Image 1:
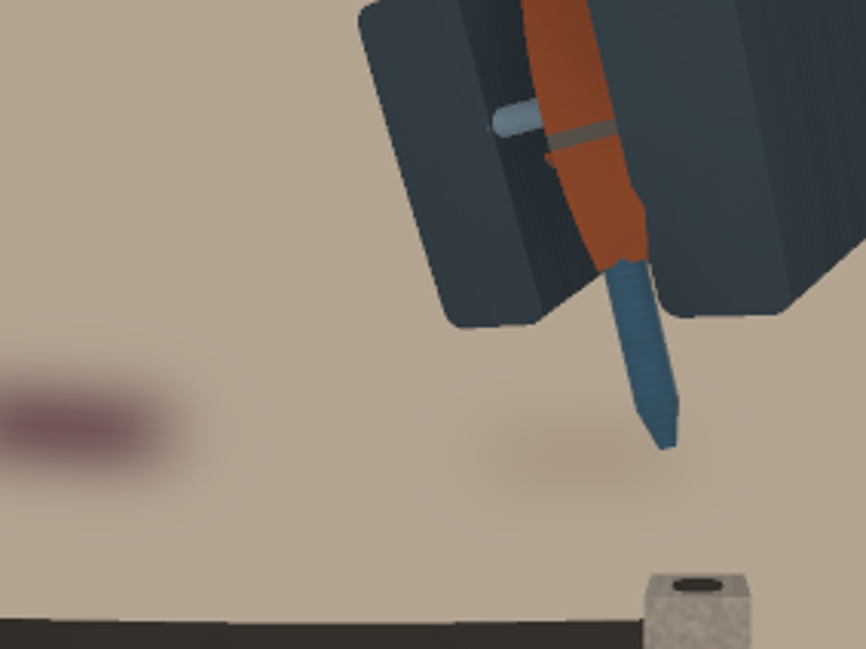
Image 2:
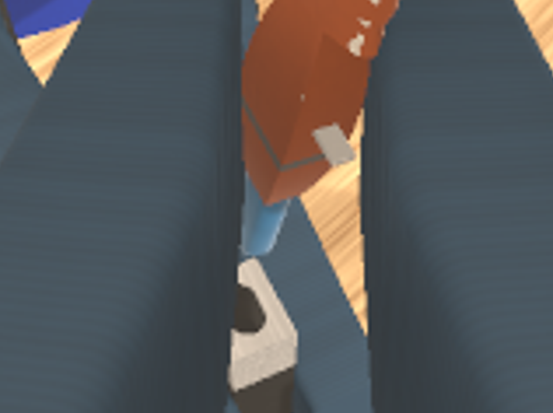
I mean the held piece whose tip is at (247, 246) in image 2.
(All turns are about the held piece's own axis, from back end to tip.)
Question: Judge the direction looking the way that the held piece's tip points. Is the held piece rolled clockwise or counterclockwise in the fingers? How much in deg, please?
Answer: 27° counterclockwise
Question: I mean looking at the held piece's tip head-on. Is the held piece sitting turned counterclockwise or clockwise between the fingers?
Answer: Clockwise
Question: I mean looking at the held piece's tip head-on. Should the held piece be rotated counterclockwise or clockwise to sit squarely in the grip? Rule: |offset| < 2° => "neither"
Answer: Counterclockwise
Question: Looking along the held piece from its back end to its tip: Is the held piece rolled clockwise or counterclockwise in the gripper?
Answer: Counterclockwise
